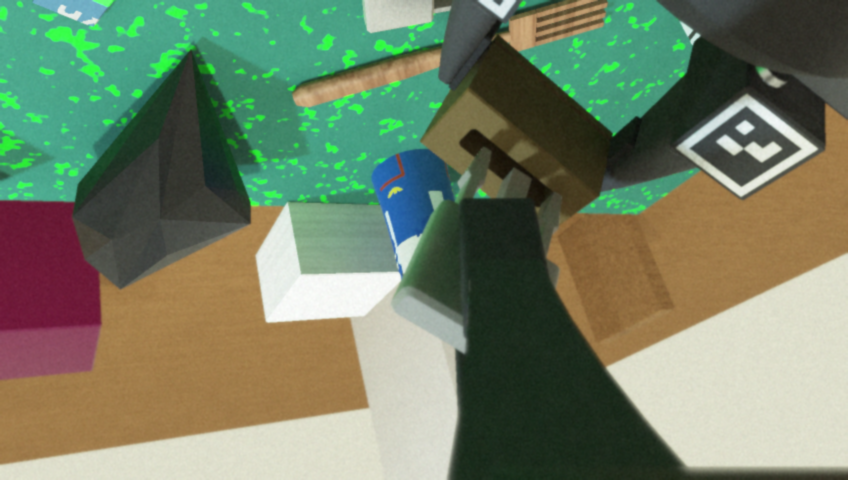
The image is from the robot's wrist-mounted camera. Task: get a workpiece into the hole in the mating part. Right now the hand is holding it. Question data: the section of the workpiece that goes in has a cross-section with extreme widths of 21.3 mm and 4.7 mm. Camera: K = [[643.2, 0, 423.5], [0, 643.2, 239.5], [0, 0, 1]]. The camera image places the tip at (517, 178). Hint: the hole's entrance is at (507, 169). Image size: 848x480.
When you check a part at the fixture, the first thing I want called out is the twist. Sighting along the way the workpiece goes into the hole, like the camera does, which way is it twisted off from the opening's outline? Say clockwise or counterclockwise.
counterclockwise
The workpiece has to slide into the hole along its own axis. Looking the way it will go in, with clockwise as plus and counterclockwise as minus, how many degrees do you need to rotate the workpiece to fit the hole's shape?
+7°
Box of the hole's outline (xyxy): [456, 126, 557, 209]
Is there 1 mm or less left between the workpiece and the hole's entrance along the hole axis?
Yes
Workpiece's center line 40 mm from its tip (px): (466, 329)
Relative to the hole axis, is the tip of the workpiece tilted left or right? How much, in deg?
Left, 1 degree
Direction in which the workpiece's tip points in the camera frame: [0.30, -0.67, 0.68]
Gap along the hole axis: 0.6 mm
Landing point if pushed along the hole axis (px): (517, 177)
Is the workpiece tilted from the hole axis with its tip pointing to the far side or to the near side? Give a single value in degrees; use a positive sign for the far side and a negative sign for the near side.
-1
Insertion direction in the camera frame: [0.32, -0.65, 0.69]
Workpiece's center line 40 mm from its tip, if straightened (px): (463, 325)
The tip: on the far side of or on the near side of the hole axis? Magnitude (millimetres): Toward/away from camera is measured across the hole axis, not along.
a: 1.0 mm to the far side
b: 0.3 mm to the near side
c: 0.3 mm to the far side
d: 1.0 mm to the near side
a
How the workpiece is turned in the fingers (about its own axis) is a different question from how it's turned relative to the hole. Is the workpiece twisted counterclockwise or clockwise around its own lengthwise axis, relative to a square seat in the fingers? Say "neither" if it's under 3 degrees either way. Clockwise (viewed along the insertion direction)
Clockwise
